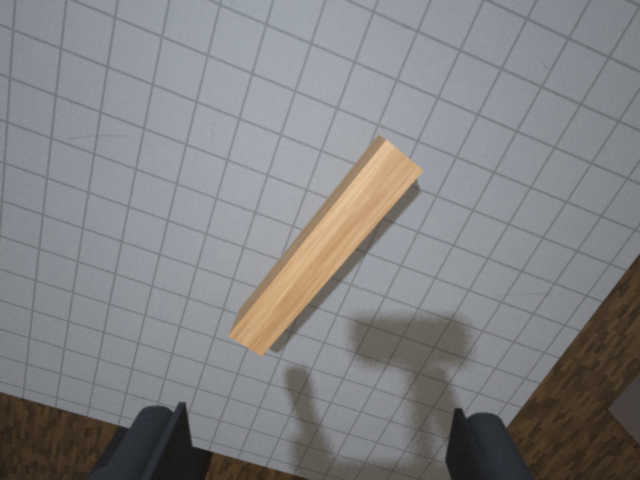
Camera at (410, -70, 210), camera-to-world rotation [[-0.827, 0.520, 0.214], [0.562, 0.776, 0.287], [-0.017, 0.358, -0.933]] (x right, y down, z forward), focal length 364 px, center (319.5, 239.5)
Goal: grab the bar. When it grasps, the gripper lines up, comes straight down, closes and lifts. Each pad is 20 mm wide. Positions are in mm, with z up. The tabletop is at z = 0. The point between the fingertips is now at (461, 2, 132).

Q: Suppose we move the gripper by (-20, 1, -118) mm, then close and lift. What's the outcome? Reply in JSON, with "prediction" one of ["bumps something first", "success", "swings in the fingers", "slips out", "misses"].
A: {"prediction": "bumps something first"}

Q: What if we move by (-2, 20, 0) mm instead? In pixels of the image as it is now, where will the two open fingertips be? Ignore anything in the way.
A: (238, 467) and (484, 473)
